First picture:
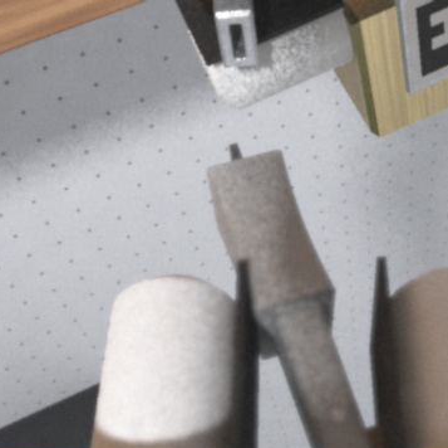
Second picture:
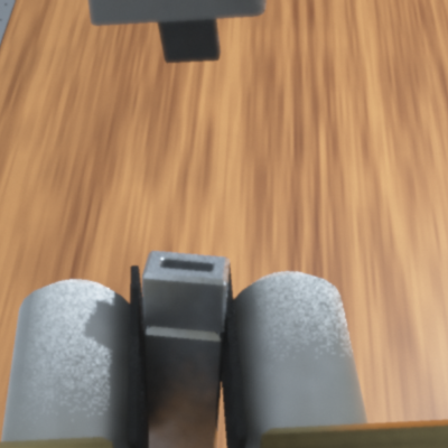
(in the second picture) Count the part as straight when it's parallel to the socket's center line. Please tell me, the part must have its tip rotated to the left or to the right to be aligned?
To the left.

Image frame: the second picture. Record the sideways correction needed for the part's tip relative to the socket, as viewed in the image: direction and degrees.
Left, 9°

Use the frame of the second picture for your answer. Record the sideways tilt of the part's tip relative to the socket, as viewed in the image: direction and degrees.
Right, 9°

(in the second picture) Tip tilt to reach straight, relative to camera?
12° toward the camera.

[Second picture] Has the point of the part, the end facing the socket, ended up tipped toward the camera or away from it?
Away from it

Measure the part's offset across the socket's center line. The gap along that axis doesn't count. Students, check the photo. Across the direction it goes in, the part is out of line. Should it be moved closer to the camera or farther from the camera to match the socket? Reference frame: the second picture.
Closer

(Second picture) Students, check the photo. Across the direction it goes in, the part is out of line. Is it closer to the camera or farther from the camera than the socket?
Farther

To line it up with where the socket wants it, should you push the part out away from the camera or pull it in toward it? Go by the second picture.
Pull in
